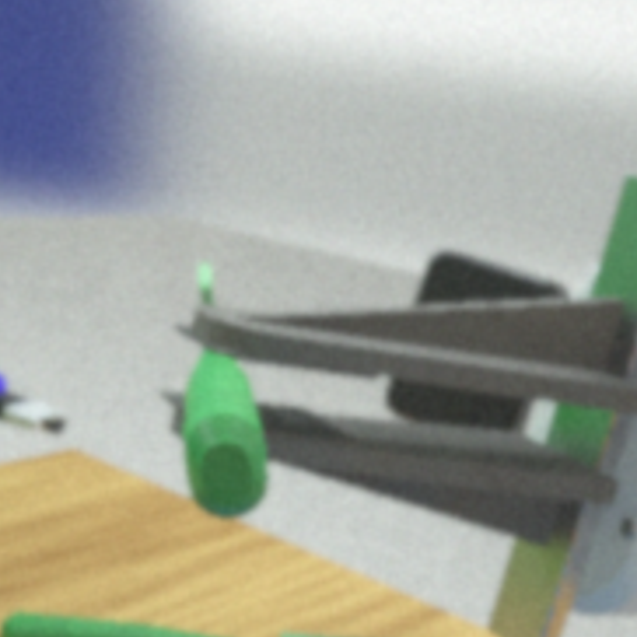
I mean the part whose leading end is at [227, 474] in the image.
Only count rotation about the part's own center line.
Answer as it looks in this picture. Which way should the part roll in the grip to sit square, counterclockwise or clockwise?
Clockwise

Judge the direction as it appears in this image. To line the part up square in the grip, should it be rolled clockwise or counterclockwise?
Clockwise
